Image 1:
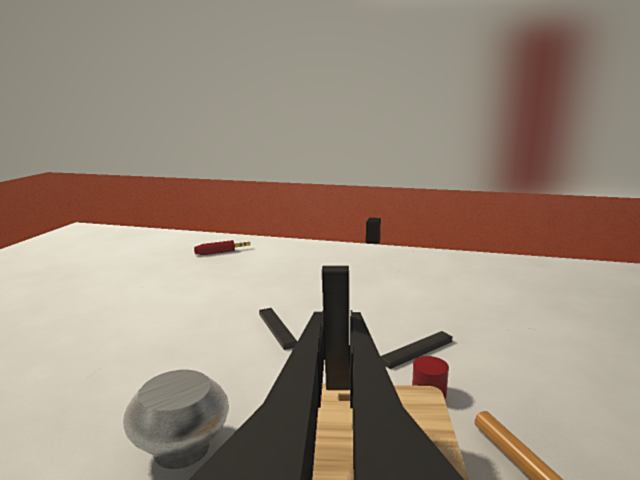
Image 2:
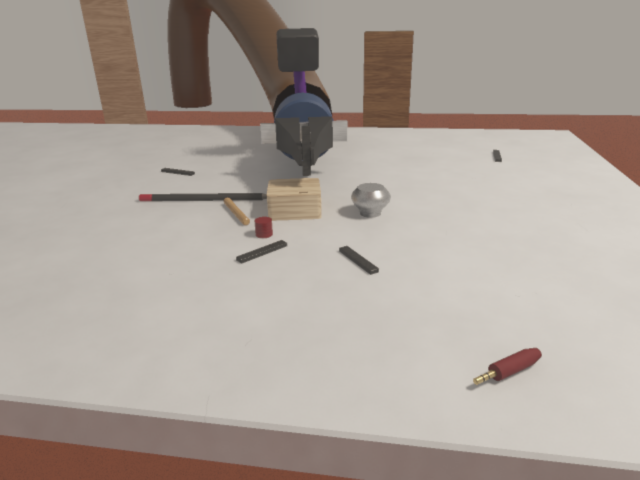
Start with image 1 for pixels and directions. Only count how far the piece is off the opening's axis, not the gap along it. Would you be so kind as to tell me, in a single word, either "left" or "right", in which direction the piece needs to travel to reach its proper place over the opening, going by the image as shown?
right
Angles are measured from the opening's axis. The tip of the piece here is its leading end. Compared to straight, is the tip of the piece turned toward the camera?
No
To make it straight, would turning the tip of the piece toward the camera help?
Yes
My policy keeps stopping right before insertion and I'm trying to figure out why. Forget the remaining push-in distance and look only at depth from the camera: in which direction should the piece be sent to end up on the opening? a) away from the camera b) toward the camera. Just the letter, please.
a
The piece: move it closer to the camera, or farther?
Farther
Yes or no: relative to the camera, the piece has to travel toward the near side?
No
